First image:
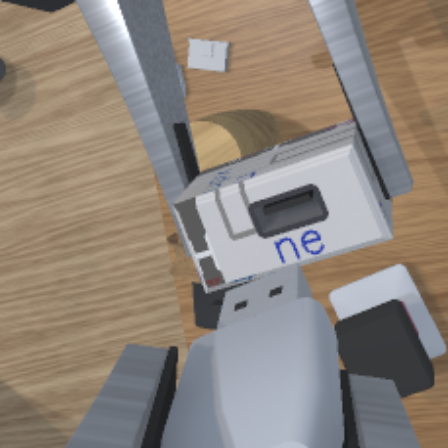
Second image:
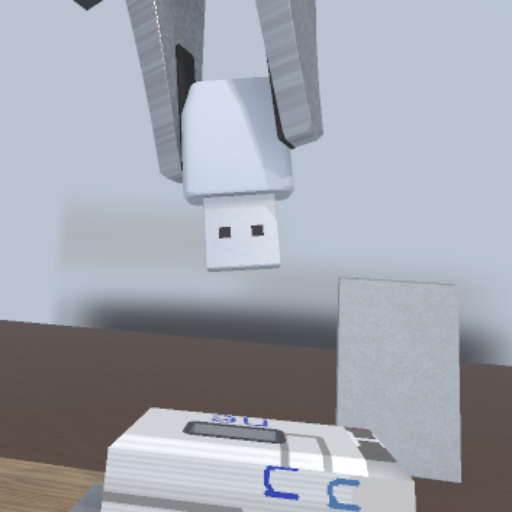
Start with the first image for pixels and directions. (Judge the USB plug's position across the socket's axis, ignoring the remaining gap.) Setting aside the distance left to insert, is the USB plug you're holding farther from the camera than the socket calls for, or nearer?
Farther
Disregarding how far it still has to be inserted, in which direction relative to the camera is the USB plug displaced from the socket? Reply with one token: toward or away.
away
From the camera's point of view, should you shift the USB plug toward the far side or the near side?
The near side
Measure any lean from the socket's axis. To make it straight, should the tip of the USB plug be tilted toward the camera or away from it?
The tip should be tilted 3° toward the camera.
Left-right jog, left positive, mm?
1.5 mm
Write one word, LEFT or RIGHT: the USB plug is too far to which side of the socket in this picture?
RIGHT
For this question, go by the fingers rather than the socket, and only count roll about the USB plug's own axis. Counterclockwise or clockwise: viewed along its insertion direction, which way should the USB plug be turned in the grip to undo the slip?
It should be turned clockwise in the grip.
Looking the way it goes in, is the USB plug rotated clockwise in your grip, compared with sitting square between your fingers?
No
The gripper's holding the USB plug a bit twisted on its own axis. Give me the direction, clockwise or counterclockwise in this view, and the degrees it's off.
Counterclockwise, 29°
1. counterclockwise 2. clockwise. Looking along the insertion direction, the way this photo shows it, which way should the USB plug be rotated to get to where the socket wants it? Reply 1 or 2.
2
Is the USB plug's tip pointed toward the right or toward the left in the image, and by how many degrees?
Toward the left, 6°
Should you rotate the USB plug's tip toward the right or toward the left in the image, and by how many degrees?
Toward the right, 6°
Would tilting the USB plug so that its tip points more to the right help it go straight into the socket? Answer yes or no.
yes
